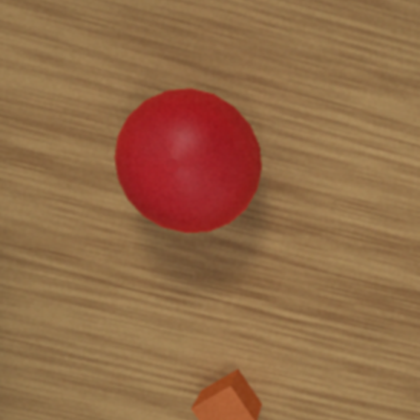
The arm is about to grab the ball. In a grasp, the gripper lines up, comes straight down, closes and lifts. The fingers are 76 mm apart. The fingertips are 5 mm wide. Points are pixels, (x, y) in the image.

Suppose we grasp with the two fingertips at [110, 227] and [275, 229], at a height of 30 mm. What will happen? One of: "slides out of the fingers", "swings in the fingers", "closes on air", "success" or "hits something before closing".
slides out of the fingers
